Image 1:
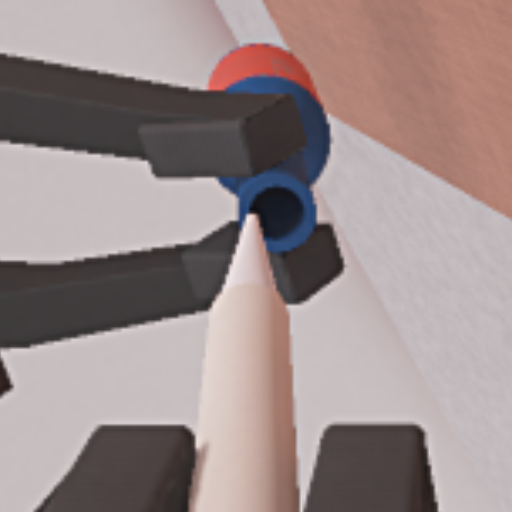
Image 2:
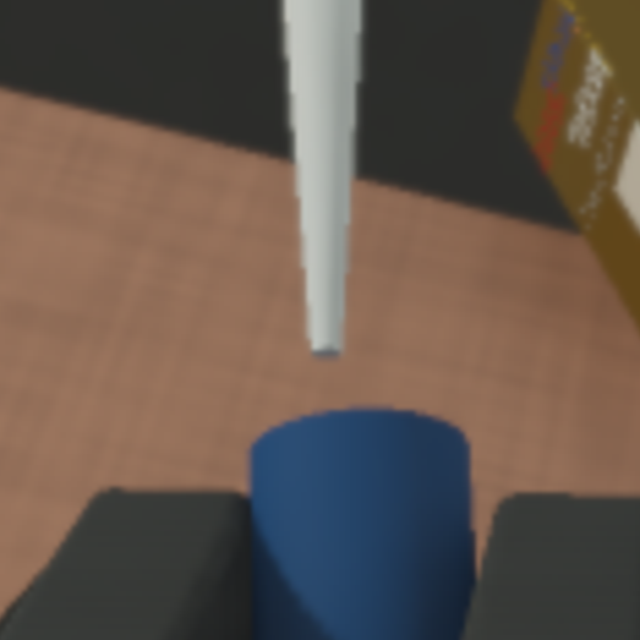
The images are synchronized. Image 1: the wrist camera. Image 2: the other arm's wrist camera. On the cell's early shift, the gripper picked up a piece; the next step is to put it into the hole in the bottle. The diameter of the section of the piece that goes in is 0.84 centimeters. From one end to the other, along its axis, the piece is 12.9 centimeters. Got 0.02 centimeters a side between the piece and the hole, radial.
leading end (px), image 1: (252, 218)
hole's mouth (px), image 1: (277, 213)
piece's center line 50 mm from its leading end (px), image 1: (249, 312)
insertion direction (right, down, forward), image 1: [-0.13, -0.29, 0.95]
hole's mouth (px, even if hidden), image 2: (359, 452)
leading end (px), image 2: (326, 353)
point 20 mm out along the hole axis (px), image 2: (348, 150)
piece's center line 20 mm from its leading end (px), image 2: (323, 50)
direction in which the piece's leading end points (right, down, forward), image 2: [0.07, 0.91, -0.41]
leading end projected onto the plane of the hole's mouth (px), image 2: (329, 428)
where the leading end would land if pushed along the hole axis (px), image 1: (251, 212)

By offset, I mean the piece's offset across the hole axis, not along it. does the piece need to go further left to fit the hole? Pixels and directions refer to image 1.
no

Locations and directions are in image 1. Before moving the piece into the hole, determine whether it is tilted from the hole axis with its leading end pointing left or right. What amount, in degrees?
right, 1°

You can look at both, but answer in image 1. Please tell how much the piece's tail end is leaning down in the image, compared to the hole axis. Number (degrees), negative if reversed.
2

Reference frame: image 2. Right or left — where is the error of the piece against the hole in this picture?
Left
